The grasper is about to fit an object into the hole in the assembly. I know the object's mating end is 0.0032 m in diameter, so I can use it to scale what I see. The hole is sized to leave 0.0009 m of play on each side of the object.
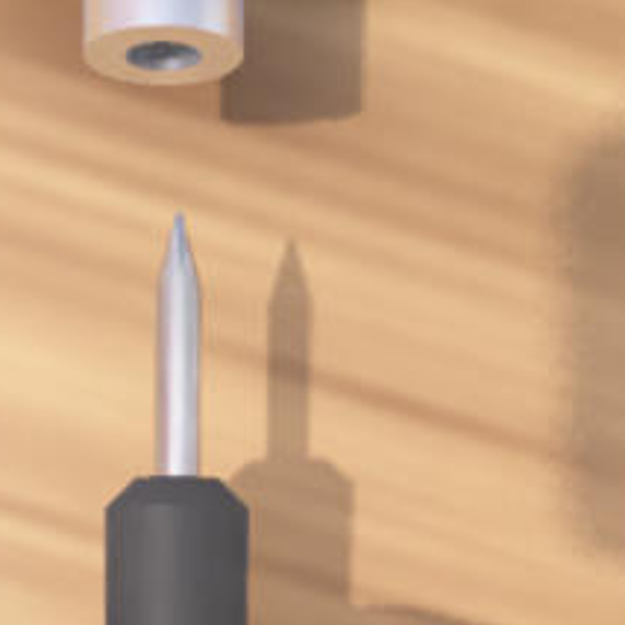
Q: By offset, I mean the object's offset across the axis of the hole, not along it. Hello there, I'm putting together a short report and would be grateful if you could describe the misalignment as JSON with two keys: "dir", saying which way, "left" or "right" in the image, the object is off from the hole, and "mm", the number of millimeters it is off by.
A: {"dir": "right", "mm": 1}
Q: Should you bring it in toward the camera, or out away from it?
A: In toward the camera
